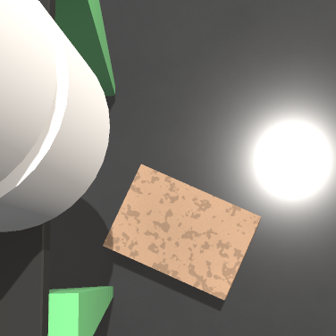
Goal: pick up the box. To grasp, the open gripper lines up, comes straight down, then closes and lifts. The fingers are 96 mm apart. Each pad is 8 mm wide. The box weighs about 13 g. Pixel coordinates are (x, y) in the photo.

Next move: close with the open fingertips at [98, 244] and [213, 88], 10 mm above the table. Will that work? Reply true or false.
false
